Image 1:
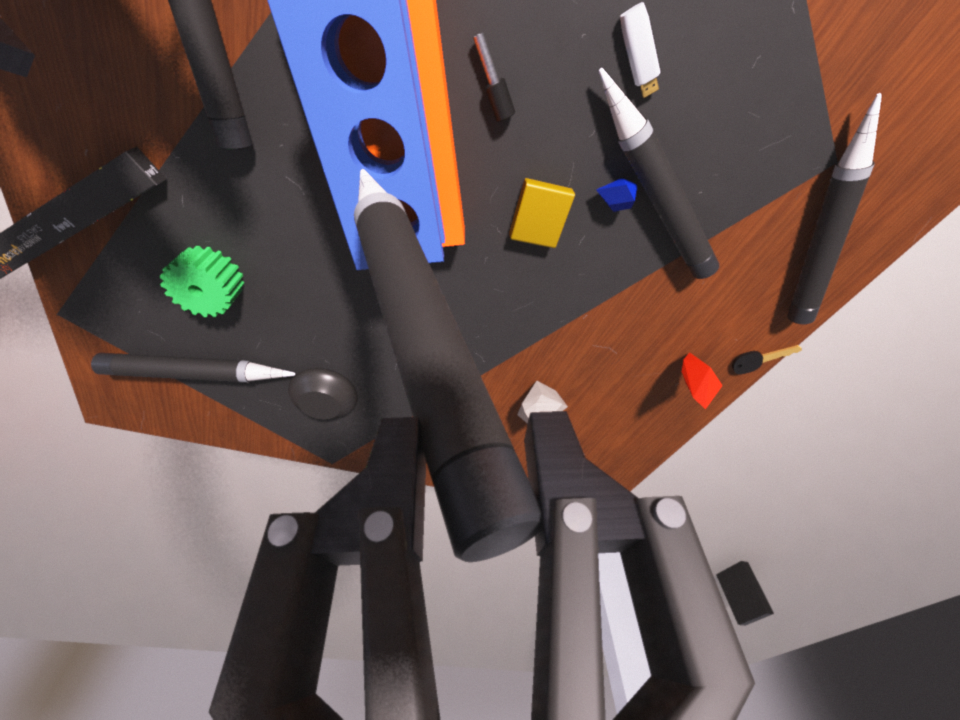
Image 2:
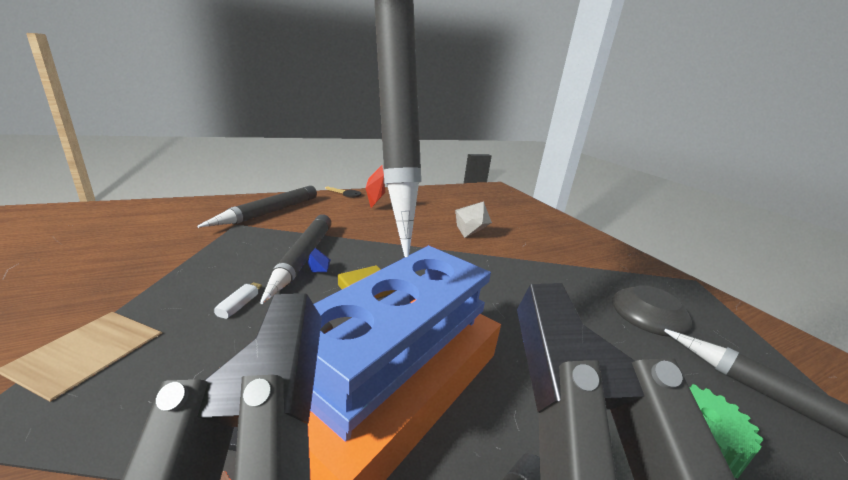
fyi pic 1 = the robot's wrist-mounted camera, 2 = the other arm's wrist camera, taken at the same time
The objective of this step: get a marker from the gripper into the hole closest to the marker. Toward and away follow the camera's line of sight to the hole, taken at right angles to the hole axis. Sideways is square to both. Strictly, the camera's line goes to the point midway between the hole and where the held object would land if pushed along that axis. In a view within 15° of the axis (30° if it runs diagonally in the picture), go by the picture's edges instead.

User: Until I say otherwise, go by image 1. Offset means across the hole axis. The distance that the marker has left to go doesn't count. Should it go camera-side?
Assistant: Yes.

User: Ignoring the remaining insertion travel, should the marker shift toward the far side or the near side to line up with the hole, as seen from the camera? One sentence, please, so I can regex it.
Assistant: It should shift toward the near side.

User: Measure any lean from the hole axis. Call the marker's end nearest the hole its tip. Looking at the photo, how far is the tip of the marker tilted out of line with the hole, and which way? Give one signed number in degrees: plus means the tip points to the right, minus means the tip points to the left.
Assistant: -19°
